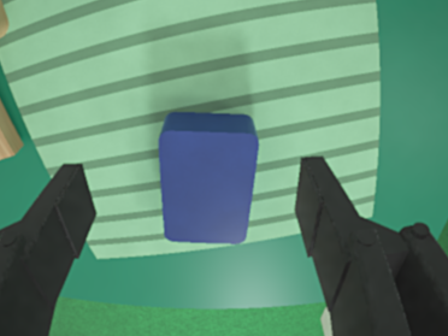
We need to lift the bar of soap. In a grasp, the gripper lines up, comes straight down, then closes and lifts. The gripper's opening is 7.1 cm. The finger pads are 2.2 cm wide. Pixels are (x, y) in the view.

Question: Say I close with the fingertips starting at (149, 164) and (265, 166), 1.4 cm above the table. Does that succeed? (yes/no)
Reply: yes
